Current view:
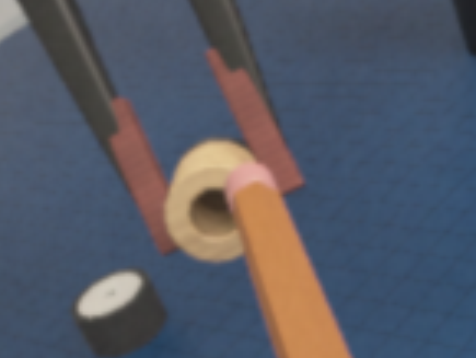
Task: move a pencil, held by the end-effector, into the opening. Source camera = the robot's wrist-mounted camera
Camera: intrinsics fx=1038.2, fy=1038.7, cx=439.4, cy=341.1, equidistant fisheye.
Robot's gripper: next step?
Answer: Swing the pencil's tail end 9° left and 6° towards the camera, pivoting on its leading end. Shift the pencil 6.6 mm left and 11.4 mm away from the camera. Then guide it straight in.
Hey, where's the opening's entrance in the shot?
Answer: (215, 214)
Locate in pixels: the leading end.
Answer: (248, 184)
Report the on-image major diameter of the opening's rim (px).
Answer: 53 px
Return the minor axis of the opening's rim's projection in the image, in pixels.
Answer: 51 px
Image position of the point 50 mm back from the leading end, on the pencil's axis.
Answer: (288, 292)
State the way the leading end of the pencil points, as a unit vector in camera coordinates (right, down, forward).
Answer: [-0.29, -0.49, 0.82]
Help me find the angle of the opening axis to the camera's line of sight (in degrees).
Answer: 17°
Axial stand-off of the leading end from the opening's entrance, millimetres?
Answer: Hard to tell from this far: about 4 to 29 mm. A closer look would settle it.
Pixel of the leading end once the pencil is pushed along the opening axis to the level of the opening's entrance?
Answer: (249, 167)
